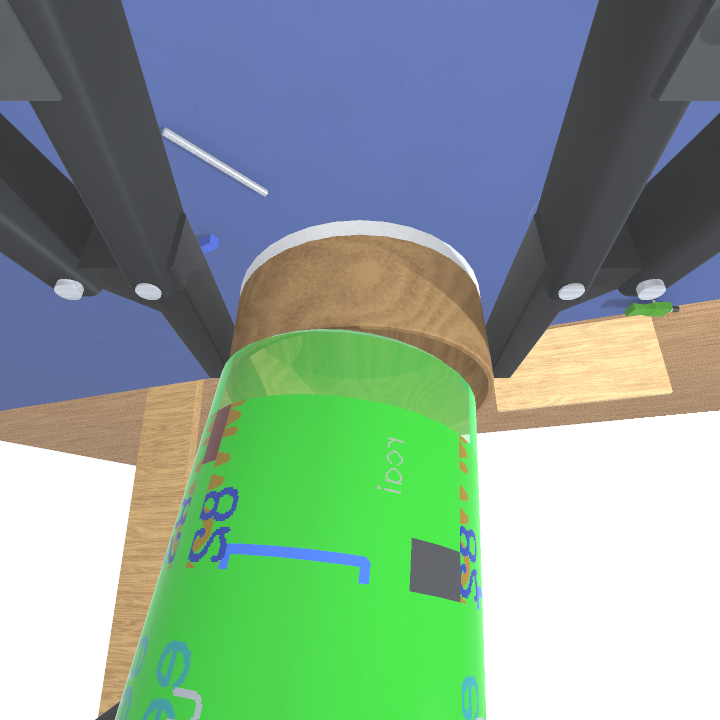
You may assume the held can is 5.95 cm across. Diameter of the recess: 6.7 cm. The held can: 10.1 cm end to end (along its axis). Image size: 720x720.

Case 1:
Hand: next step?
Tilt the held can's tail end 6.0° right, pivoting on its leading end. Move the held can 3.0 mm right and 11.2 mm away from the camera. Then slide it straight in.
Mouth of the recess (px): (360, 399)
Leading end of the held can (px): (348, 397)
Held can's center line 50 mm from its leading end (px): (316, 639)
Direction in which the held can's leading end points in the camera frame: [0.10, -0.84, 0.53]
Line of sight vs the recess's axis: 64.4°
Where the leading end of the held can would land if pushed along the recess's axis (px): (348, 379)
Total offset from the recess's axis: 11.6 mm
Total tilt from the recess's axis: 6.2°
